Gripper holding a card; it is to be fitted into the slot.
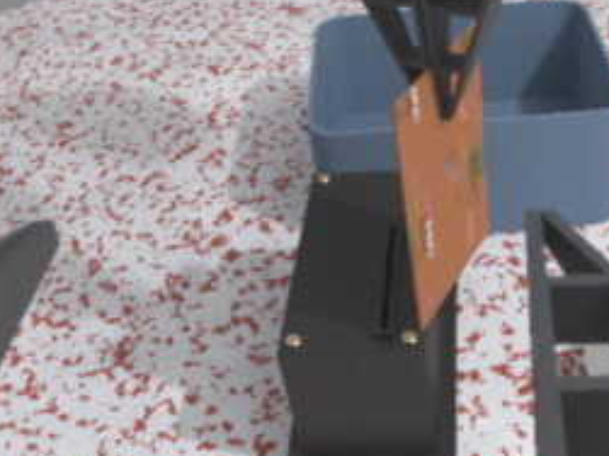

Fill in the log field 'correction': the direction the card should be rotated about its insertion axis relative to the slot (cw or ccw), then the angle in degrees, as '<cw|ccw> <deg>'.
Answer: ccw 25
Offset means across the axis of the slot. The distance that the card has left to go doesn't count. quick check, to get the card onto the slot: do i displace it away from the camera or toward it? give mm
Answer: away from the camera, 9 mm
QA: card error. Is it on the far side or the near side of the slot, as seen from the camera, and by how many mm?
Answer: Near side, 9 mm
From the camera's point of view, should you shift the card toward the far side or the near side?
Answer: The far side
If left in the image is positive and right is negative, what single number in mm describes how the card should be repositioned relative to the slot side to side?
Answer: +23 mm
